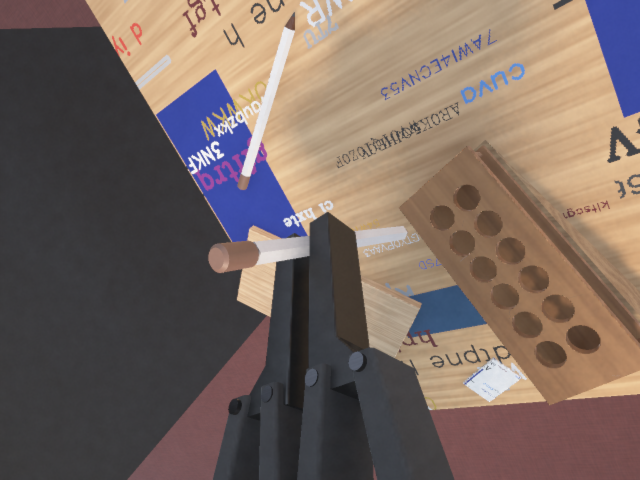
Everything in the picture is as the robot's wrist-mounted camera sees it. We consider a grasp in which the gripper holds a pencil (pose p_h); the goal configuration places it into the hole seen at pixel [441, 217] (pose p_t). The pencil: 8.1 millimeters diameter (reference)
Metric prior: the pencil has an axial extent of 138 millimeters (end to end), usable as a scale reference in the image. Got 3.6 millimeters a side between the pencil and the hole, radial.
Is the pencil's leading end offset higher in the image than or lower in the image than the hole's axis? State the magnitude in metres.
0.0006 m lower
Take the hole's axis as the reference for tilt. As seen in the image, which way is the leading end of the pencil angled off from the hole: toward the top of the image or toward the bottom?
bottom
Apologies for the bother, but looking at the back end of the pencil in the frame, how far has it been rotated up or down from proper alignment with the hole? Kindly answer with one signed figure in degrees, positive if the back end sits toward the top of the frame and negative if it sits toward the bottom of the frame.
+5°
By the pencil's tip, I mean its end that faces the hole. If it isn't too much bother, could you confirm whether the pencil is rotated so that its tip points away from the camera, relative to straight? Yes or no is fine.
Yes
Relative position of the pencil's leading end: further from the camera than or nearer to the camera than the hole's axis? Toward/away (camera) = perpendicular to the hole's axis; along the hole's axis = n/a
further
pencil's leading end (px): (407, 231)
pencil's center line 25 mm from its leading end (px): (388, 234)
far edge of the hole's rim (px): (430, 222)
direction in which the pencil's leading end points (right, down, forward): [0.55, -0.06, 0.83]
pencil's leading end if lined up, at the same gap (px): (417, 226)
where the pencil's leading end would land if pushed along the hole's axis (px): (432, 222)
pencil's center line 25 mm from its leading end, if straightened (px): (385, 240)
